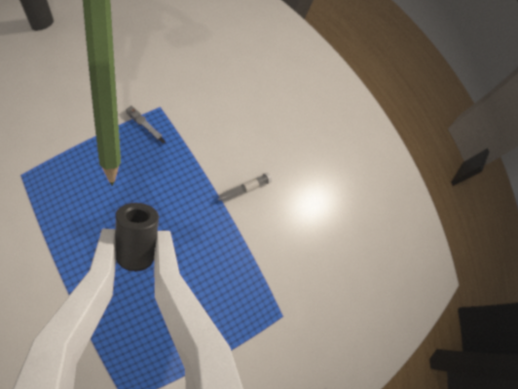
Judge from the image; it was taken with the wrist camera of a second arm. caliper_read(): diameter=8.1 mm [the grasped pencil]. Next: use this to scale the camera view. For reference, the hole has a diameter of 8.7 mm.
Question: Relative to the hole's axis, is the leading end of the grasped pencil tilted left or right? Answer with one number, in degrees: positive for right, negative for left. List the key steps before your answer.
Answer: Leading end at [112, 185]
50 mm back along its center line: [100, 53]
If it were straight, that would be at [112, 51]
The difference has a component of 10.9 px left
At about 3.25 px/mm, that's 10.9 / 3.25 = 3.4 mm
Its back end leans asin(3.4 / 50) = 4° that way, so its leading end points right
Answer: 4
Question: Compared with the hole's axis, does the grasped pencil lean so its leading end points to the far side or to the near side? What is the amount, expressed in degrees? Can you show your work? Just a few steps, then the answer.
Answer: If it were straight, the grasped pencil would be seen about 58° from end-on
It's seen about 55° from end-on
Its back end leans 58 - 55 = 3° to the near side, so its leading end points to the far side
Answer: far side, 3°
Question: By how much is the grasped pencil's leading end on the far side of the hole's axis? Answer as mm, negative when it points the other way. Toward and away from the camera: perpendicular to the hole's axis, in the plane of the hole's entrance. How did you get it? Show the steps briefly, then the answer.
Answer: Leading end at [112, 185], hole at [137, 214]
Gap along the axis ≈ 7.2 mm
Pushed straight in, it lands at [112, 200]
Its miss has a component of 13.3 px to the far side
Scale that way ≈ 1.52 px/mm
Offset = 13.3 / 1.52 = 8.8 mm
Answer: 8.8
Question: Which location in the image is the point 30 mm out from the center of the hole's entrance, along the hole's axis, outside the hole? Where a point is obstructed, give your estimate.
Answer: [140, 139]
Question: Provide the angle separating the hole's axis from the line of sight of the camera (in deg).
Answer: 52°
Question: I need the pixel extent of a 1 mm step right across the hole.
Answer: 2.7
